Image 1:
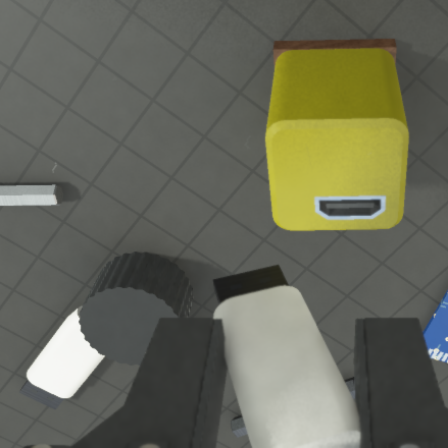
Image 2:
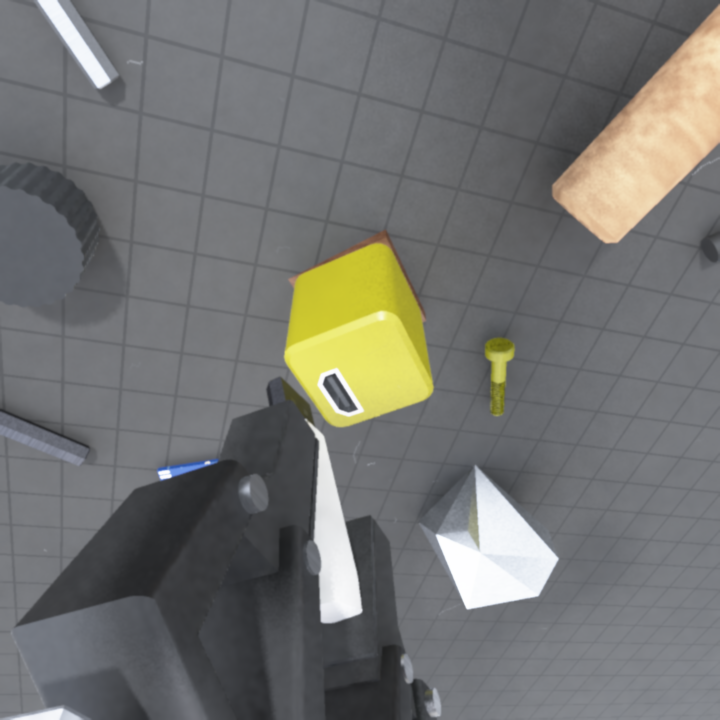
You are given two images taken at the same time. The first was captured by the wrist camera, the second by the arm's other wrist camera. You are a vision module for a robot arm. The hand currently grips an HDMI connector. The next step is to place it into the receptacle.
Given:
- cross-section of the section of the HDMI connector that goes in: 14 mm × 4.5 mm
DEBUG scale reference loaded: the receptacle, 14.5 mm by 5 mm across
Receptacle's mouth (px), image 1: [350, 207]
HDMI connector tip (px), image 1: [246, 279]
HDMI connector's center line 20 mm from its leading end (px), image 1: [272, 344]
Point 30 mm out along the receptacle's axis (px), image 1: [354, 302]
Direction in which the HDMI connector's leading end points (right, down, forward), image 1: [-0.34, -0.50, 0.80]
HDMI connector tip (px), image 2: [286, 394]
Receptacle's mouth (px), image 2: [338, 394]
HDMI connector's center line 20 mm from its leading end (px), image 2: [304, 479]
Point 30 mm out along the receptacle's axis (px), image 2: [336, 484]
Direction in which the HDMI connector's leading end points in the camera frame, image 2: [-0.23, -0.79, 0.57]
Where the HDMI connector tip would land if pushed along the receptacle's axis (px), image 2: [294, 333]
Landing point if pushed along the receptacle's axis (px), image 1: [255, 213]

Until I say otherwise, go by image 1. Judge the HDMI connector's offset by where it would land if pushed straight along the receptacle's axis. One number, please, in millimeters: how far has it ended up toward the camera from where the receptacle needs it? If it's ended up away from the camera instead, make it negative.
-2.9 mm

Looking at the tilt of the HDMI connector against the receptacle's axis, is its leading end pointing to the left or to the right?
Left

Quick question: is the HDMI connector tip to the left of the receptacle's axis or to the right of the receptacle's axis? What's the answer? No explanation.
Left

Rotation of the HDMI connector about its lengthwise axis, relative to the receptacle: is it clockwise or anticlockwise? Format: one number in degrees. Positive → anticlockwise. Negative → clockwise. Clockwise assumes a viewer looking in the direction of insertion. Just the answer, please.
-1.2

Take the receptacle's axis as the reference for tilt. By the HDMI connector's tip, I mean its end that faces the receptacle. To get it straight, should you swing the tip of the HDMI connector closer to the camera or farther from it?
closer
